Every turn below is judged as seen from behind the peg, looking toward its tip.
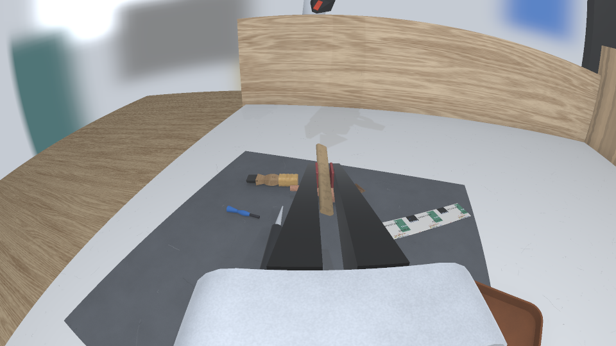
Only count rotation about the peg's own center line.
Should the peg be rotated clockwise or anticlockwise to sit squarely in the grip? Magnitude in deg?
Anticlockwise, 28 degrees
